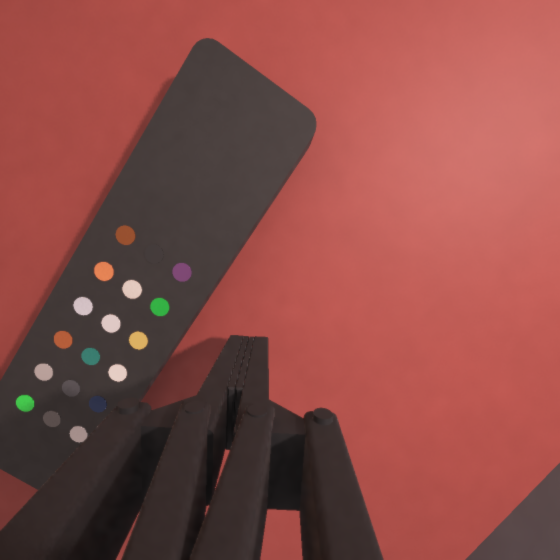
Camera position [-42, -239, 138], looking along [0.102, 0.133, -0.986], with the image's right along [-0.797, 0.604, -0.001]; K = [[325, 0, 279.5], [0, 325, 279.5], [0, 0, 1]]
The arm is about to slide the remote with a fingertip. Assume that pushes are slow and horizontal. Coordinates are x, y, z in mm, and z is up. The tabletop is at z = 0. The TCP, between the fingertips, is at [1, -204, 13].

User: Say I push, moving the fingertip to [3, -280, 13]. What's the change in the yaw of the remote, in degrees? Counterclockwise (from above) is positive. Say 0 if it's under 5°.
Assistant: 32

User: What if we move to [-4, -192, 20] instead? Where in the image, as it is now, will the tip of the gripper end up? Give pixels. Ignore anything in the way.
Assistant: [275, 382]
